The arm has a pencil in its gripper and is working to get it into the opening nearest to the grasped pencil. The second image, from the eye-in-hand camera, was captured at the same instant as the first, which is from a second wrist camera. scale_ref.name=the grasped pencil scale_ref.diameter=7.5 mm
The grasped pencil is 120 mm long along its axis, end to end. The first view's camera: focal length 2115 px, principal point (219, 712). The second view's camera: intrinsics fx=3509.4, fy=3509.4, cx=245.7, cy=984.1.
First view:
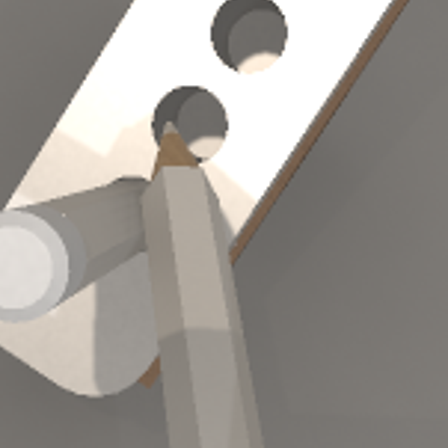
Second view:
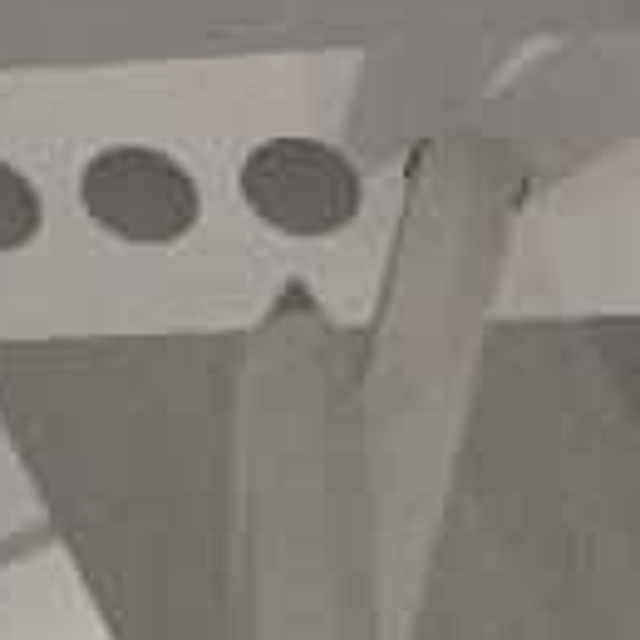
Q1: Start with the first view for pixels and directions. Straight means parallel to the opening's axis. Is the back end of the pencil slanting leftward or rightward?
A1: It slants rightward.
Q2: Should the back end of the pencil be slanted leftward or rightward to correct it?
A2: It should be slanted leftward.
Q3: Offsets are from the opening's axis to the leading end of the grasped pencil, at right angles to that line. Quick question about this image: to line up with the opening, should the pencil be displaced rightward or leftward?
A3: It should be displaced rightward.
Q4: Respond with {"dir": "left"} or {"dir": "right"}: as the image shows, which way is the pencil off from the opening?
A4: {"dir": "left"}
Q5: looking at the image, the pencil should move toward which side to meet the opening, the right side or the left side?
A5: the right side
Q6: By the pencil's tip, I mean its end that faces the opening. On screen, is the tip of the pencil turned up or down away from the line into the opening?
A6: up
